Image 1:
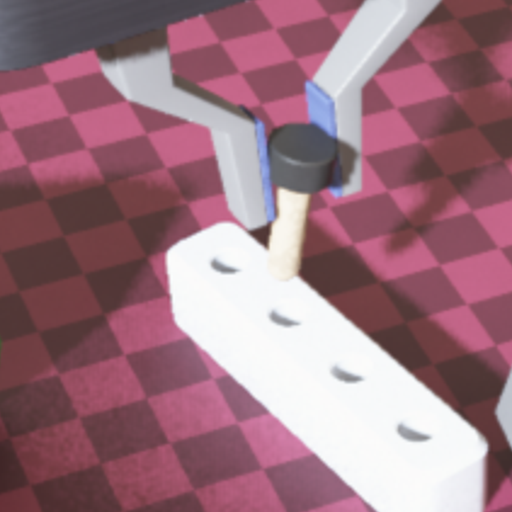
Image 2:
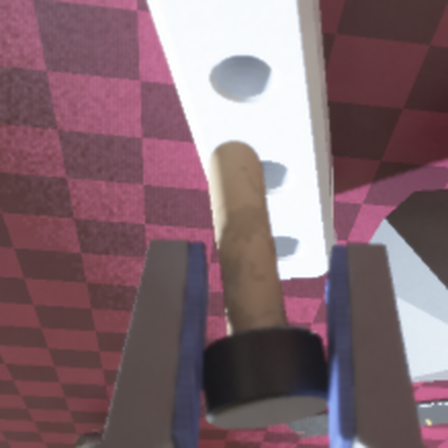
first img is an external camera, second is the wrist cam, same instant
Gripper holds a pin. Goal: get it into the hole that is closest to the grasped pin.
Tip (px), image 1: (281, 277)
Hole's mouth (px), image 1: (288, 312)
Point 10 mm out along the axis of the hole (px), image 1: (286, 276)
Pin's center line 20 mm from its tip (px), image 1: (293, 202)
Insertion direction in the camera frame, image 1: [0.00, 0.67, 0.74]
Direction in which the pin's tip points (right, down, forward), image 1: [-0.19, 0.67, 0.72]
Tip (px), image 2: (231, 144)
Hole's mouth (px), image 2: (244, 80)
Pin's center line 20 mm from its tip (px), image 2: (252, 287)
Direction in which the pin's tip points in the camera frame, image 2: [-0.16, -0.91, 0.39]
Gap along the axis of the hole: 10.7 mm
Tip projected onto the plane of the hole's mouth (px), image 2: (234, 81)
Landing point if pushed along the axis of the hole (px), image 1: (284, 315)

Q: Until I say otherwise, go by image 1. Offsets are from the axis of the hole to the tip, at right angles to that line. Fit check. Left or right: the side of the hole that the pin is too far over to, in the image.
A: Left

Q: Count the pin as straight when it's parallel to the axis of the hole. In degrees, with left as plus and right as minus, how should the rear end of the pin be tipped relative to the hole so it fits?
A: +11°

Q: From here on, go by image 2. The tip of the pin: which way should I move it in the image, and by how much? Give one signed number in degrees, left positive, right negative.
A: -10°

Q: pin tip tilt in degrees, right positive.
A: -10
